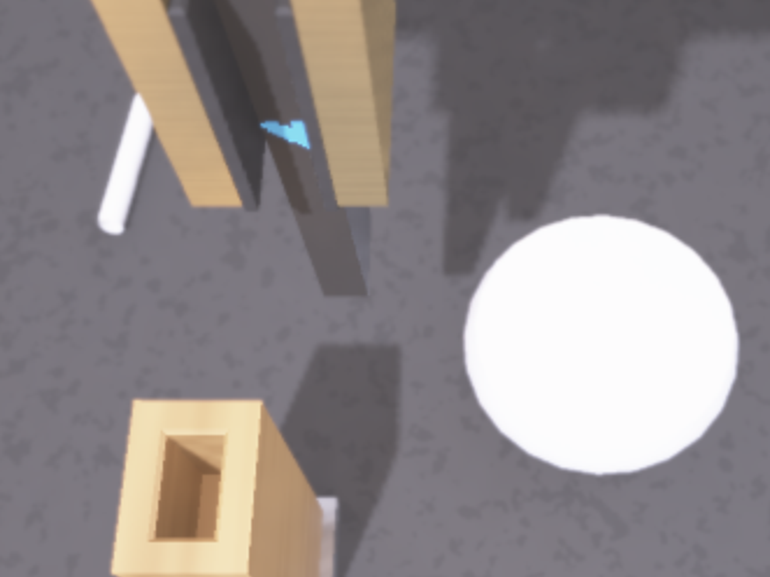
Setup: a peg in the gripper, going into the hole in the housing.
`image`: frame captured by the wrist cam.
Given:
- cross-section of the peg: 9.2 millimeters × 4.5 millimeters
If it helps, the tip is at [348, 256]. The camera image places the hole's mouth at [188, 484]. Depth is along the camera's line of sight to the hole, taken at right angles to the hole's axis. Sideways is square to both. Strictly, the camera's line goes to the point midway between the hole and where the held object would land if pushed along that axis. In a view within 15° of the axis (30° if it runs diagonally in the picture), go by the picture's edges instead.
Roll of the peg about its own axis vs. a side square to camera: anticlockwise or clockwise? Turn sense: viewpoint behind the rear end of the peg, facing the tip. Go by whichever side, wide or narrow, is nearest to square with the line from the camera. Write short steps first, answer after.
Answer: Across its tip, its midline runs from [326, 256] to [369, 256]
Square to the camera, that would run from [326, 262] to [369, 250]
So it's rolled about 17° clockwise
Answer: clockwise

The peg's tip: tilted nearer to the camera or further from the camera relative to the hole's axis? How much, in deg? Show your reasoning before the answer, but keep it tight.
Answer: If it were straight, the peg would be seen about 32° from end-on
It's seen about 31° from end-on
Its rear end leans 32 - 31 = 1° nearer to the camera, so its tip points further from the camera
Answer: further, 1°

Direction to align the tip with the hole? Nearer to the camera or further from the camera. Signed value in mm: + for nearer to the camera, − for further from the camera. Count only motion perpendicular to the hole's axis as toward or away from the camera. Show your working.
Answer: Tip at [348, 256], hole at [188, 484]
Gap along the axis ≈ 1.4 mm
Pushed straight in, it lands at [349, 263]
Its miss has a component of 132.4 px further from the camera
Scale that way ≈ 8.95 px/mm
Offset = 132.4 / 8.95 = 14.8 mm
Answer: 14.8
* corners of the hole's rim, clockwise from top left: [164, 433], [223, 433], [213, 537], [152, 537]
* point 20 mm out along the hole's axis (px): [112, 408]
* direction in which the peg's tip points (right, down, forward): [0.04, 0.29, 0.96]
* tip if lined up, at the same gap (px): [184, 480]
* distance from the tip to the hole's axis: 28.4 mm
